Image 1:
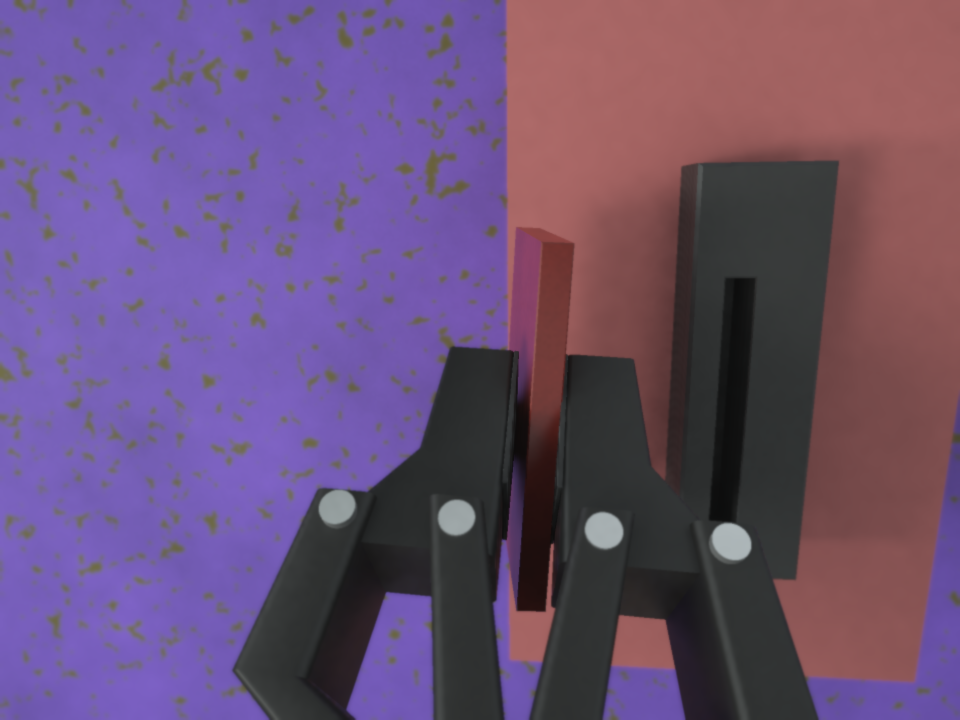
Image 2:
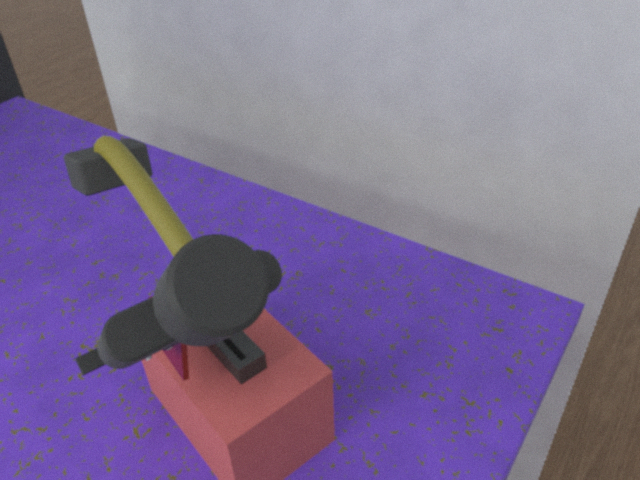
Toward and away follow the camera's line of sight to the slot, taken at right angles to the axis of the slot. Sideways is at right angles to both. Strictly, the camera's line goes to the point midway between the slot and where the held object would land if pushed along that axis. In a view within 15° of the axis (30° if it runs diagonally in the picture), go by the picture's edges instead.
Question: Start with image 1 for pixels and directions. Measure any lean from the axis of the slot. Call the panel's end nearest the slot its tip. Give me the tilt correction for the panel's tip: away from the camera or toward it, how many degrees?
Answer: Away from the camera, 3°
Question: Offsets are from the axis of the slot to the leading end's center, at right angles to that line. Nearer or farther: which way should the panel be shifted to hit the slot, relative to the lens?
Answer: Farther
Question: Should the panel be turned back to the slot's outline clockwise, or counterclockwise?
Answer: counterclockwise
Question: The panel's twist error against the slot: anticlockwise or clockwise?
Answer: The twist error is clockwise.
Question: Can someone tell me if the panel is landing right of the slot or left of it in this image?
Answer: It's landing left of it.
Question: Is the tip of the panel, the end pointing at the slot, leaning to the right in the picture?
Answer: No
